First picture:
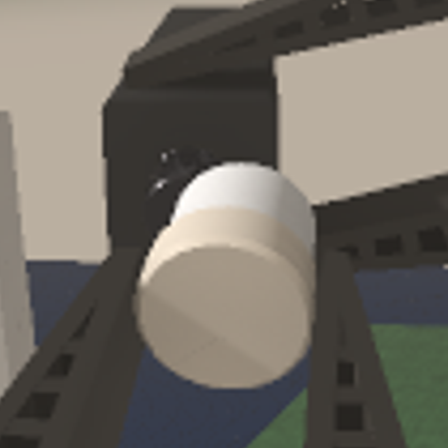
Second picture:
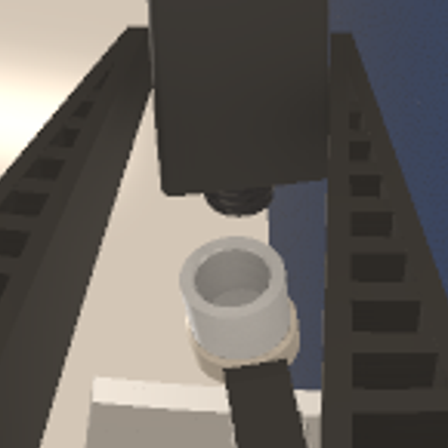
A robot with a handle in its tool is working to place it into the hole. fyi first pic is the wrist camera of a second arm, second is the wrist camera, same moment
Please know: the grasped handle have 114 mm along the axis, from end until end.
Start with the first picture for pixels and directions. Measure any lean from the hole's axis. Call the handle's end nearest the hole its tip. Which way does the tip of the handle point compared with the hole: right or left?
Right
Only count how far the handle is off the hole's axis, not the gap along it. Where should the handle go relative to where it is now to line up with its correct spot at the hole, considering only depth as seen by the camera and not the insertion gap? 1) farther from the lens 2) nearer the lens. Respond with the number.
2
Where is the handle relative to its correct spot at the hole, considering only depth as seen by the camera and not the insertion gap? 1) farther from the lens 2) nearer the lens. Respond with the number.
1
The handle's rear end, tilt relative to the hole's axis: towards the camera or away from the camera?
away
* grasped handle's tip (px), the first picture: x=185, y=216
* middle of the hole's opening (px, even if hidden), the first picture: x=245, y=227
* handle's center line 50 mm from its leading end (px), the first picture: x=203, y=129
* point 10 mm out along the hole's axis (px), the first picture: x=251, y=200
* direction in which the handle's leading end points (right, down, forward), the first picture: [0.05, 0.31, -0.95]
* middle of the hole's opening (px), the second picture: x=231, y=275
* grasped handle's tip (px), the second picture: x=239, y=195
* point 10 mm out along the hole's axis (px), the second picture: x=226, y=247
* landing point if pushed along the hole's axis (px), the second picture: x=245, y=232
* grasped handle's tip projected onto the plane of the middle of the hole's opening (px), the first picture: x=173, y=250
